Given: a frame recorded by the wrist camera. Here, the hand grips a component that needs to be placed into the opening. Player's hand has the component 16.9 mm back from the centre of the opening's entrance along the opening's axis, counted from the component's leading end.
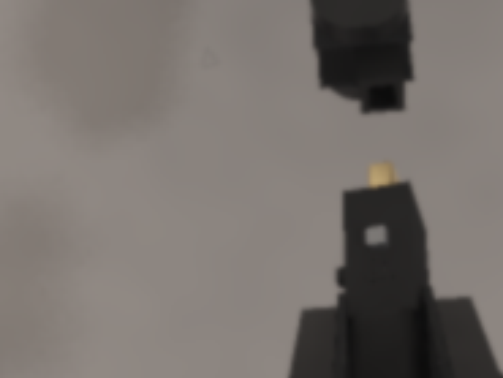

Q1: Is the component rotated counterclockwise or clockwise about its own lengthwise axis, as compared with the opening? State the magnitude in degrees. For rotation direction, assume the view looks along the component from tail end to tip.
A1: Hard to tell from this view: somewhere between 15 degrees clockwise and 17 degrees counterclockwise. I'd look again from closer, or from another side.

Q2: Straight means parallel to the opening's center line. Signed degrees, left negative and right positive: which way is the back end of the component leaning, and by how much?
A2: -3°

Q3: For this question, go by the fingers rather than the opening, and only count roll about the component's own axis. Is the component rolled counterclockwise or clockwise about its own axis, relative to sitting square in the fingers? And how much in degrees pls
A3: Hard to tell from this view: probably between 10 degrees clockwise and 21 degrees counterclockwise. A closer look or another angle would help.

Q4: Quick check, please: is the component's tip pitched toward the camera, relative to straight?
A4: No

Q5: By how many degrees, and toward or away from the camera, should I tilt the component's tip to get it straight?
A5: 3 degrees, toward the camera.

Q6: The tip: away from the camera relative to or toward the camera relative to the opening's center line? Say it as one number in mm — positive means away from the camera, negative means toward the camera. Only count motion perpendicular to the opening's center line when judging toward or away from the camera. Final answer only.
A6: -3.7

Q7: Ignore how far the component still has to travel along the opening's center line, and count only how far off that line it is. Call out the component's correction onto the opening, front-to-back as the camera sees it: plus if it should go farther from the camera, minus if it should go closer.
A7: +3.7 mm

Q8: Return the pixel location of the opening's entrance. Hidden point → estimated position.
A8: [382, 97]

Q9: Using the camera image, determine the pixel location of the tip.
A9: [383, 173]

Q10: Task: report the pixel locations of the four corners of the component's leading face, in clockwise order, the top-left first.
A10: [367, 164], [392, 160], [400, 181], [375, 185]

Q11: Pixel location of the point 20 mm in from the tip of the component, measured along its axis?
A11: [388, 294]

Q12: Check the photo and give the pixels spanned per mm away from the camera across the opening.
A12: 4.1

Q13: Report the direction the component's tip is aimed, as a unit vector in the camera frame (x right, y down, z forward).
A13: [0.03, -0.69, 0.73]

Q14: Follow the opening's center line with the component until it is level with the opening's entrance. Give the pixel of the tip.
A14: [374, 82]

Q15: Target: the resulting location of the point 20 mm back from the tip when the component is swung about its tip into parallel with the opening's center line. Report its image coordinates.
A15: [395, 299]

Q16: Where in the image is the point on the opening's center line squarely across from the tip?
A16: [391, 187]
